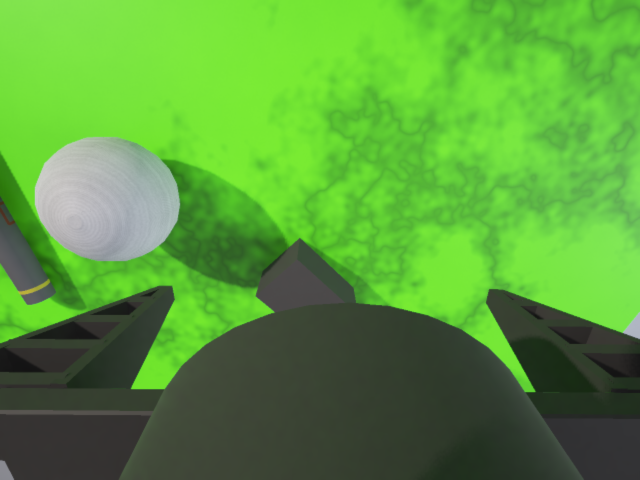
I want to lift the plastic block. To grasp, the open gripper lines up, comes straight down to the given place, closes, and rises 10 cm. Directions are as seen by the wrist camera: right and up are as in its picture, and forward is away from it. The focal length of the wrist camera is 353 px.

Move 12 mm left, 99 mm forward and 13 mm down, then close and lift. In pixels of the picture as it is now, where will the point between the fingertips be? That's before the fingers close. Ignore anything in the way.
(306, 291)

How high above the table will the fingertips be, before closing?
8 mm

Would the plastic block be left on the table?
No.

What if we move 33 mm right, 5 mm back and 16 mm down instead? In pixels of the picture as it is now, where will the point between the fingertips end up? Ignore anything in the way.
(432, 343)

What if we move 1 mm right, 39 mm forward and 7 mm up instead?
(330, 266)
